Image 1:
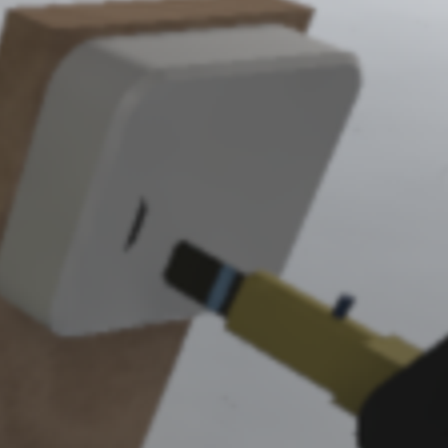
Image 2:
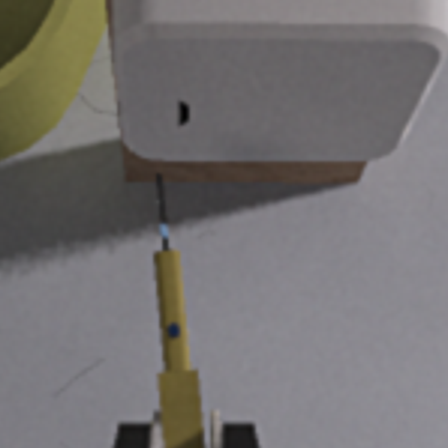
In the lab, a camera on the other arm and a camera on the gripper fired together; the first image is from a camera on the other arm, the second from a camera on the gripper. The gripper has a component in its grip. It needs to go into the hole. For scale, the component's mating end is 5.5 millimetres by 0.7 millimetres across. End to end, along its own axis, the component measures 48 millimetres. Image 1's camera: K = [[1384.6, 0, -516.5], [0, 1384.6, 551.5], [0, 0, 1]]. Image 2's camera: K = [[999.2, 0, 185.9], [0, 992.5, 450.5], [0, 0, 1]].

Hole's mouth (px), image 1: x=137, y=225
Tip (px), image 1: x=170, y=257
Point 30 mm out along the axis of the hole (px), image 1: x=349, y=343
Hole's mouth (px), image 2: x=184, y=113
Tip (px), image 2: x=159, y=178
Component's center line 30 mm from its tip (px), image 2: x=181, y=421
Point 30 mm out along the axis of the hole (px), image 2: x=184, y=350
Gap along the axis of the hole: 8.5 mm
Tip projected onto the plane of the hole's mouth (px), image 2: x=159, y=113
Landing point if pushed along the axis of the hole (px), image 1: x=117, y=227

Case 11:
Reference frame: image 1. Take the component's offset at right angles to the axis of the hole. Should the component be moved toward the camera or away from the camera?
away from the camera

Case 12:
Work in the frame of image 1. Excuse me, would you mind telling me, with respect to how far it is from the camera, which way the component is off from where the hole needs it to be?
Too near the camera

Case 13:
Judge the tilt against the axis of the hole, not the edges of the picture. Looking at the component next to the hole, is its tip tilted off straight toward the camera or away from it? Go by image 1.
Its tip is tilted off toward the camera.

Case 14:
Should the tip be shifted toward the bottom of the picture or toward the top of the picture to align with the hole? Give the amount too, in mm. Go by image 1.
Up, 1.2 mm

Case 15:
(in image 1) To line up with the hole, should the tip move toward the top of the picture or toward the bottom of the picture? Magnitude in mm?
Up, 1.2 mm
